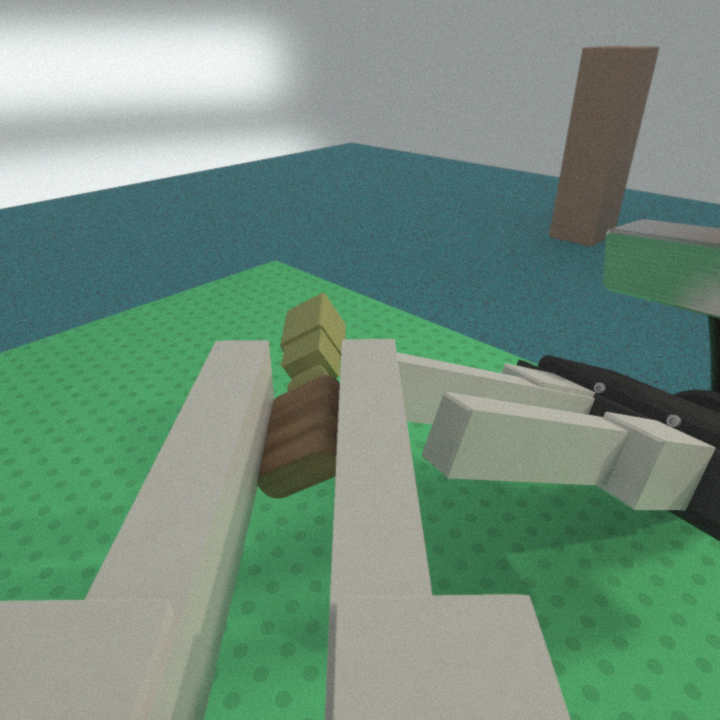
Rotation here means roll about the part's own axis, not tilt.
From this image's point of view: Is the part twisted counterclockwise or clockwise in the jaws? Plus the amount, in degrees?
counterclockwise, 29°
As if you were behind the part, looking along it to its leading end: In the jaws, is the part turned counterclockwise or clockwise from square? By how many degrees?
counterclockwise, 29°
